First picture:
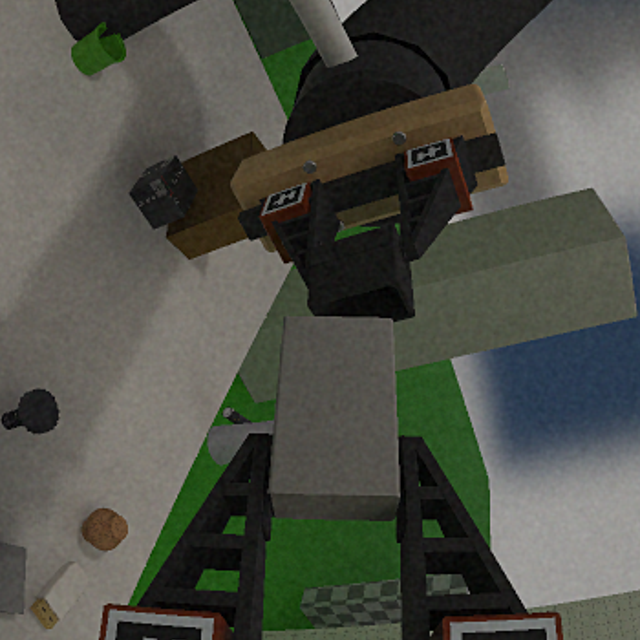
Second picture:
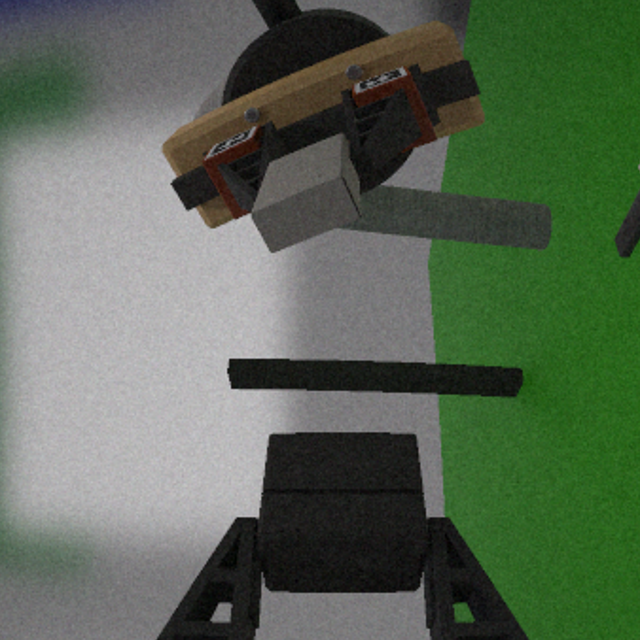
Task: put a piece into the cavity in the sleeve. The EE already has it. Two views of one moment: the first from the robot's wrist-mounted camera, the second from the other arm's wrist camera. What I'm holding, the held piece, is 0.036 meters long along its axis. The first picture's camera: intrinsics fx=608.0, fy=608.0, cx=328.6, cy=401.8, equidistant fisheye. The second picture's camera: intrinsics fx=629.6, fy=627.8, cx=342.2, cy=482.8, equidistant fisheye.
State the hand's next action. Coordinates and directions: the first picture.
Roll the piece 23.2° counterclockwise, as seen from its back end. Shift the piece 5 mm right and 34 mm away from the camera. Then guide it straight in.
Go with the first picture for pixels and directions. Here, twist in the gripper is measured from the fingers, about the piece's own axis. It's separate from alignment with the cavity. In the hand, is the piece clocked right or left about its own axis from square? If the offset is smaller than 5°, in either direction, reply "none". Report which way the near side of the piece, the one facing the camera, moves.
none
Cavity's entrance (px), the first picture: (361, 310)
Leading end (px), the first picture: (337, 334)
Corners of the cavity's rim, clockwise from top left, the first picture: (312, 306), (394, 284), (409, 315), (331, 335)
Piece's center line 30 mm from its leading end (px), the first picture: (334, 473)
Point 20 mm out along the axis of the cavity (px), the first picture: (362, 369)
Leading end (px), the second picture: (305, 215)
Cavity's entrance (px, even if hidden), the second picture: (342, 463)
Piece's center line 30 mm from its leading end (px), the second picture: (312, 171)
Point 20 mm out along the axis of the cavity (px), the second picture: (342, 397)
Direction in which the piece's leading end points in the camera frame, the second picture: [0.00, 0.72, -0.69]
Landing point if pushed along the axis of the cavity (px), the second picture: (293, 304)
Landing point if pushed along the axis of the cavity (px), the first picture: (339, 213)
